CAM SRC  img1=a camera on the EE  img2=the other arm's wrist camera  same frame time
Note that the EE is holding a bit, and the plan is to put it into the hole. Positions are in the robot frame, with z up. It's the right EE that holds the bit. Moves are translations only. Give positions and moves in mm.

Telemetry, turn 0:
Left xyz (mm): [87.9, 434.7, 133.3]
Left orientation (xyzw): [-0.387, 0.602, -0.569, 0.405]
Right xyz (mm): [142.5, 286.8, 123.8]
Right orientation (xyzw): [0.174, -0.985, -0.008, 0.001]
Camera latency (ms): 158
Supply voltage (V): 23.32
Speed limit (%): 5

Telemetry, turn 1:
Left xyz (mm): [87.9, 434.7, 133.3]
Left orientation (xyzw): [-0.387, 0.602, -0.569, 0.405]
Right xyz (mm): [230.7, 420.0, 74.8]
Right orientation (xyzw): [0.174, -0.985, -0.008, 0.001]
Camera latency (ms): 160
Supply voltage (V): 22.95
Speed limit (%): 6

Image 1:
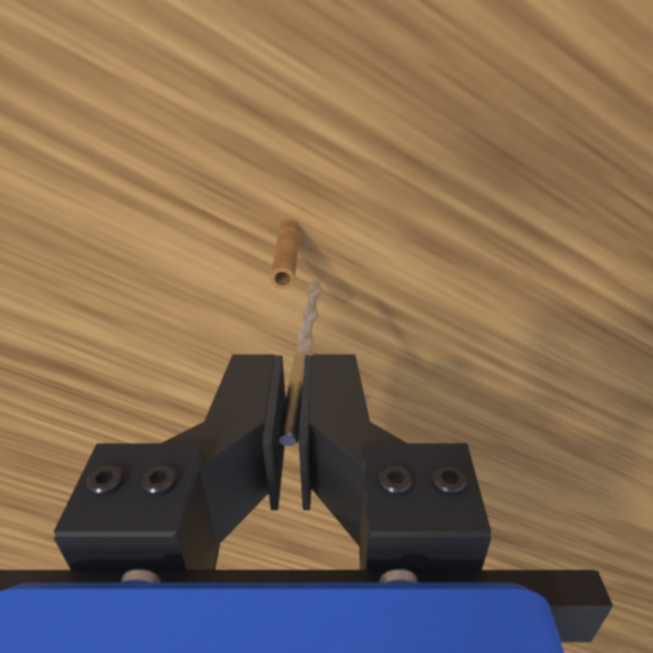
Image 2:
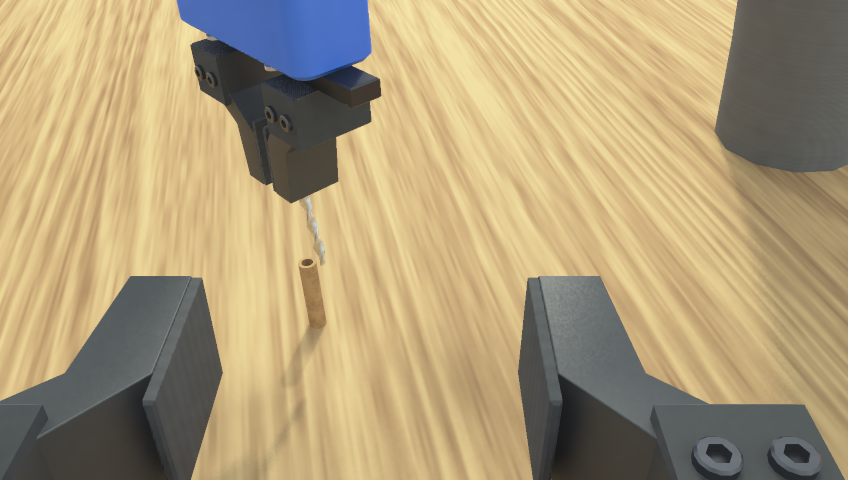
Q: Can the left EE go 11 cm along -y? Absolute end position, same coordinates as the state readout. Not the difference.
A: [87.9, 324.7, 133.3]

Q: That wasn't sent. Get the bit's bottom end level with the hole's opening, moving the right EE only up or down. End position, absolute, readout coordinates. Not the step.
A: [230.7, 420.0, 70.2]
